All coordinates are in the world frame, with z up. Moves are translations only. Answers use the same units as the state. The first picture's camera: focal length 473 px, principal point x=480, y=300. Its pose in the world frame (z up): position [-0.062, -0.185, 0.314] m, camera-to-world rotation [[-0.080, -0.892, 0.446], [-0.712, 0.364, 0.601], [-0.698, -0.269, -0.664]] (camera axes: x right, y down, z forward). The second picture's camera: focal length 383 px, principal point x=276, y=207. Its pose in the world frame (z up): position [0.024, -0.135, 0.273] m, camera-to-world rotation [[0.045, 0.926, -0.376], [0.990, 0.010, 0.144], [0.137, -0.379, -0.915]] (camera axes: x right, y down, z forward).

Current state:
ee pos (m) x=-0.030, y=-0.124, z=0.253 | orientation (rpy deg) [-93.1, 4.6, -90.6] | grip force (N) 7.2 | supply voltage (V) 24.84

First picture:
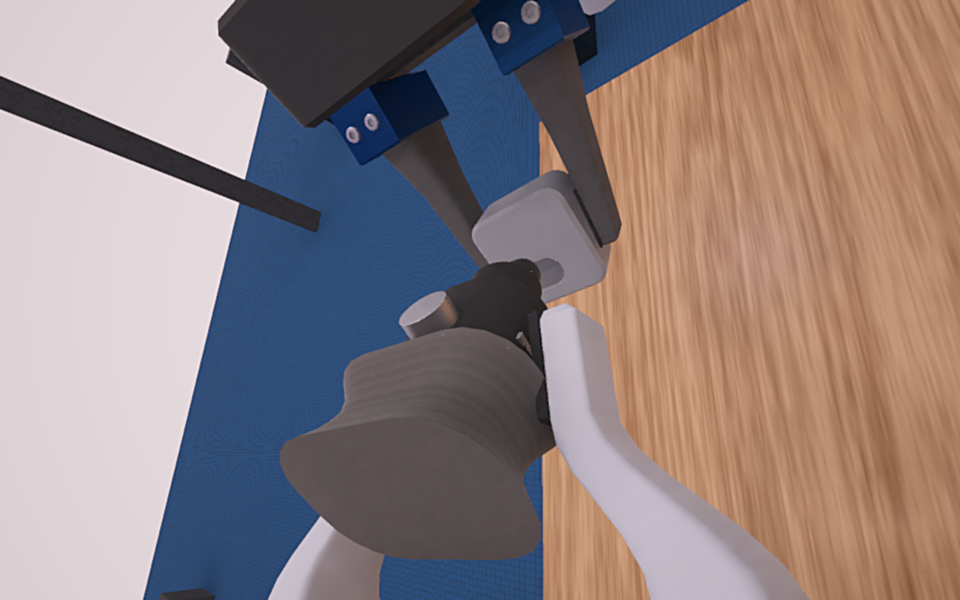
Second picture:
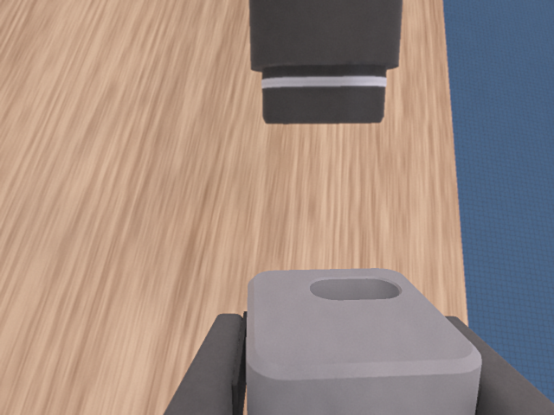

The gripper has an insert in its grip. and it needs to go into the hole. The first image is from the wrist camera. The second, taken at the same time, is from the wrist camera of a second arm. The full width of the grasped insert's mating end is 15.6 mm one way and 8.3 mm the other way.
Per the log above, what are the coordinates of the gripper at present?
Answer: x=-0.030, y=-0.124, z=0.253

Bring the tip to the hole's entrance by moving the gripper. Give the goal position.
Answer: x=-0.014, y=-0.112, z=0.223
